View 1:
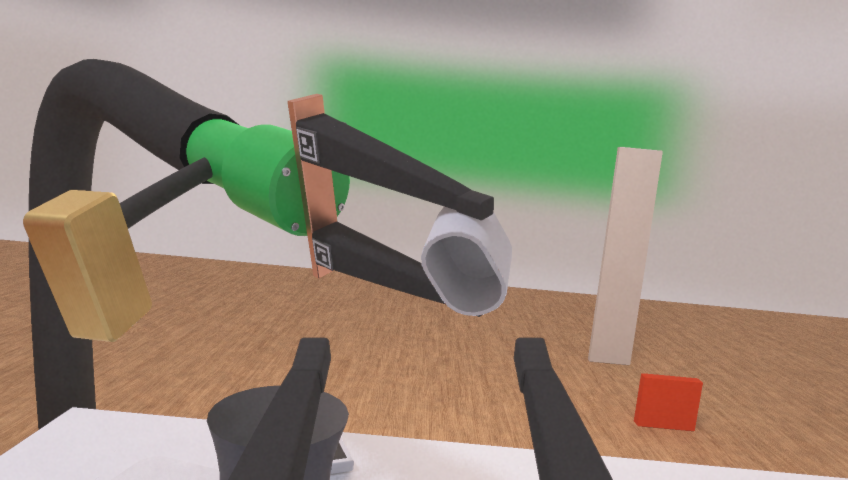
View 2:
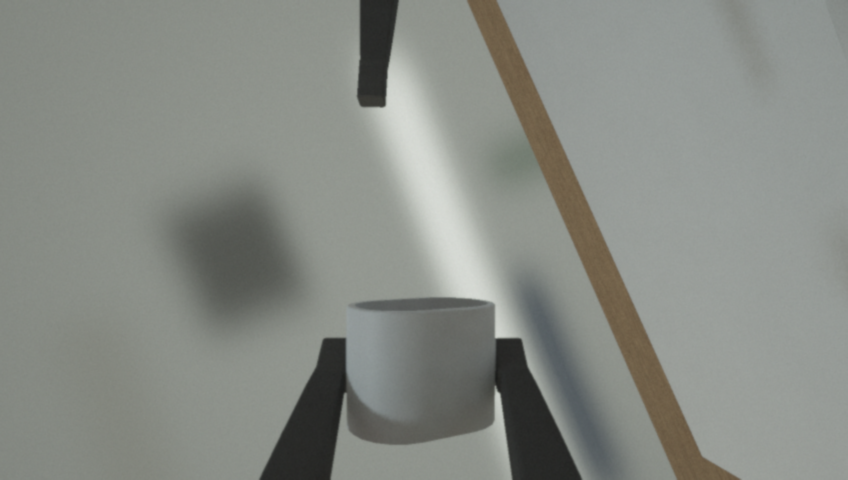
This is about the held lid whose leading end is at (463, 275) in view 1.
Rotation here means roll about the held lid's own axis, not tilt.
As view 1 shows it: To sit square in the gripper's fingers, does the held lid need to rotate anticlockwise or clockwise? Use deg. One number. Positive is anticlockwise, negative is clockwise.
-29

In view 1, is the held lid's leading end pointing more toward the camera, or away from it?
Toward

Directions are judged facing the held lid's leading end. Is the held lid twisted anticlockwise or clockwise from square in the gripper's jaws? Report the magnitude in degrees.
Anticlockwise, 29°

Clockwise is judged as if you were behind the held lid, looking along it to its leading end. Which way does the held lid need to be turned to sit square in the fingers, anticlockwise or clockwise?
Anticlockwise

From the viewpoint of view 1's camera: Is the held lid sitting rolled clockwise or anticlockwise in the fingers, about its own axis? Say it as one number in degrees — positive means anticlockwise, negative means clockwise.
29
